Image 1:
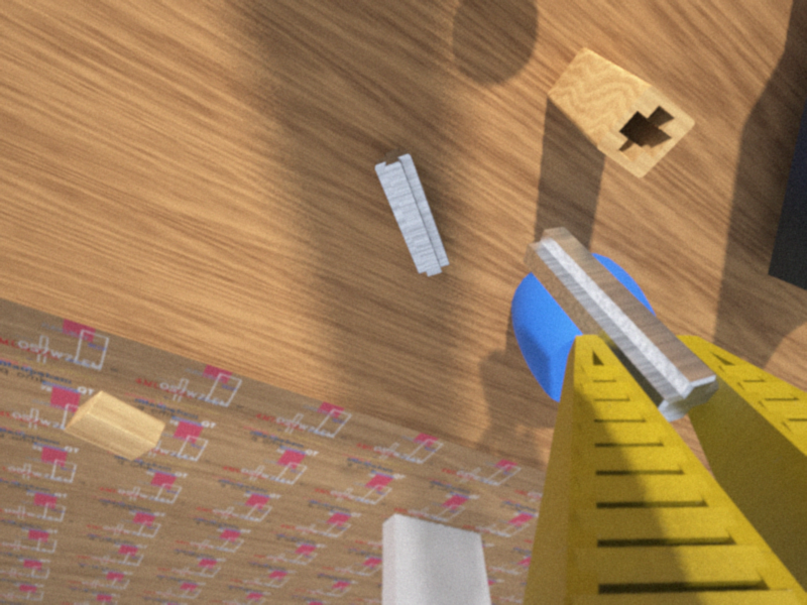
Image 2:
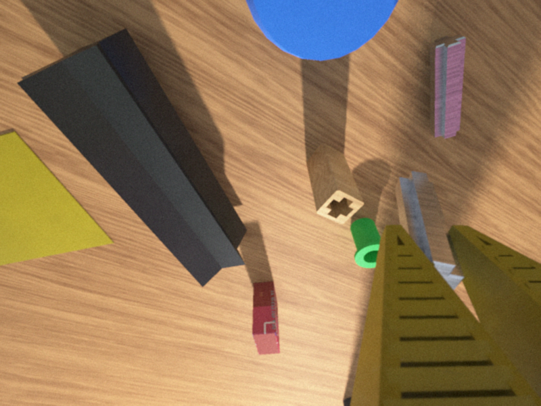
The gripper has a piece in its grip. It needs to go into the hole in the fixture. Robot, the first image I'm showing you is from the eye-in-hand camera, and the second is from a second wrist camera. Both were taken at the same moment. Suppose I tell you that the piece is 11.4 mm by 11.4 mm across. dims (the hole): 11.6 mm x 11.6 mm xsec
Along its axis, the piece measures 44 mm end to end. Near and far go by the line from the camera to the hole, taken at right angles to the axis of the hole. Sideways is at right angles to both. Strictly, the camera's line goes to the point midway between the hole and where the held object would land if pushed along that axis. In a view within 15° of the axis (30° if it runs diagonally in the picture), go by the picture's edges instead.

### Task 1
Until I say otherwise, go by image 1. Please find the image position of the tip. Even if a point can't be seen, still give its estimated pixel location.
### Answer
[545, 247]

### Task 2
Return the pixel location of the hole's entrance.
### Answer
[645, 134]

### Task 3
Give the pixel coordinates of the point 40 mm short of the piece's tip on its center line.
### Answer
[671, 384]

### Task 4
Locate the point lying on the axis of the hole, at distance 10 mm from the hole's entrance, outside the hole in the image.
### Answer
[667, 152]

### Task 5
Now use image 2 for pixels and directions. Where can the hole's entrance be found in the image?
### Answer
[340, 208]

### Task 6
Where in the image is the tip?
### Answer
[413, 184]

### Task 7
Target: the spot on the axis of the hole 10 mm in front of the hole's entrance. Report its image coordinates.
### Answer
[344, 224]

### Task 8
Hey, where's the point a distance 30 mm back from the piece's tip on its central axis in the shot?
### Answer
[426, 241]

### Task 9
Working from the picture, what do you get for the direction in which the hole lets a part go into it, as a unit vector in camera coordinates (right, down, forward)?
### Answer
[-0.03, -0.64, 0.77]

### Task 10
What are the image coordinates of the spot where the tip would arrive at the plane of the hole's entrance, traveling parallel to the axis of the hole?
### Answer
[401, 166]

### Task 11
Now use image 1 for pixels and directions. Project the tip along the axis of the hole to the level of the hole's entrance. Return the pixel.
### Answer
[532, 222]

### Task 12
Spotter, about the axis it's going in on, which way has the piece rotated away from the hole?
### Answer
Counterclockwise

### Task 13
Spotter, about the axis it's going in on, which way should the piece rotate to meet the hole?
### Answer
Clockwise

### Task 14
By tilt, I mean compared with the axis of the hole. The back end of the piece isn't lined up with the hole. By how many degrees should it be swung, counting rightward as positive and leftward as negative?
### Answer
-9°

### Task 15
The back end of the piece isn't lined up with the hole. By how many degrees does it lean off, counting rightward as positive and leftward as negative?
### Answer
+9°

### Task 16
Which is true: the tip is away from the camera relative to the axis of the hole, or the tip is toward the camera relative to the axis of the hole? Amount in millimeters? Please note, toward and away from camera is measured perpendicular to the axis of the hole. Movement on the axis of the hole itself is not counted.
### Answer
Away, 0.1 mm

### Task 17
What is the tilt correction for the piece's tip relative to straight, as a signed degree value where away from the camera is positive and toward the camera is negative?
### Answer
+14°

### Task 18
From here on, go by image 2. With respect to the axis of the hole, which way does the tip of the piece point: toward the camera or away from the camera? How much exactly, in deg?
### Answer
Away, 11 degrees

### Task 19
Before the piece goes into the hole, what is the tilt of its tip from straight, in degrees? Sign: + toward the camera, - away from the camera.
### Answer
-11°
